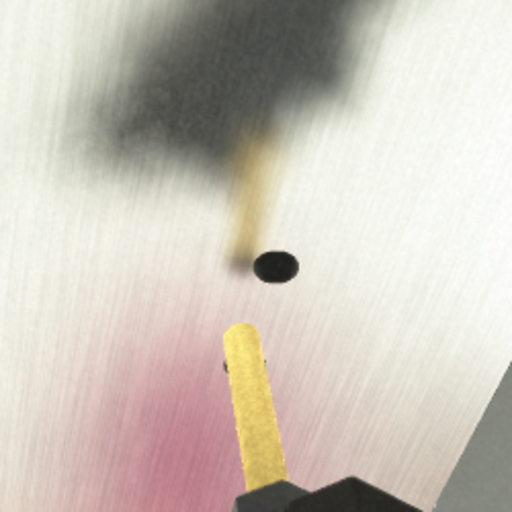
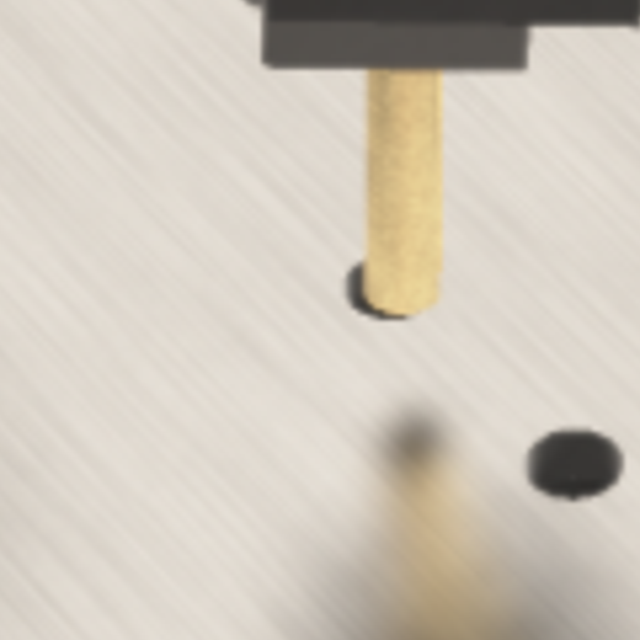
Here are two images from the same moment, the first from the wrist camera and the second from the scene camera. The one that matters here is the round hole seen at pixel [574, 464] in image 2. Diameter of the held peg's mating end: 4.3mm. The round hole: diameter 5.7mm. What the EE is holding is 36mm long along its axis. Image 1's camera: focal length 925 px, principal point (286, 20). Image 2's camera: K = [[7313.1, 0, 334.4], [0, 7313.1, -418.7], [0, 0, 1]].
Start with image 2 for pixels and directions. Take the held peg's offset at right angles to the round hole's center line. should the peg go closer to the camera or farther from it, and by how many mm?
closer to the camera, 8.5 mm
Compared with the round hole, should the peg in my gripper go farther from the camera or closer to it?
It should go closer to the camera.
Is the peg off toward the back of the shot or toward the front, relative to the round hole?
Toward the back
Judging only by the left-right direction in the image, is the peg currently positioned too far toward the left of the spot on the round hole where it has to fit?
Yes
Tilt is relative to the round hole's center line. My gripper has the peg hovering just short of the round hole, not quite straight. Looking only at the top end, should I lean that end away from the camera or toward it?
Toward the camera.
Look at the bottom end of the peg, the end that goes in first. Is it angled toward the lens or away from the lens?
toward
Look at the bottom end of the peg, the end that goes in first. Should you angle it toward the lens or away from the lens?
away
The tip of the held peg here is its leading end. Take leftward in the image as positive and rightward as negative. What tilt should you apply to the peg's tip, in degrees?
-3.1°
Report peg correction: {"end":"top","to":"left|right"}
{"end":"top","to":"left"}
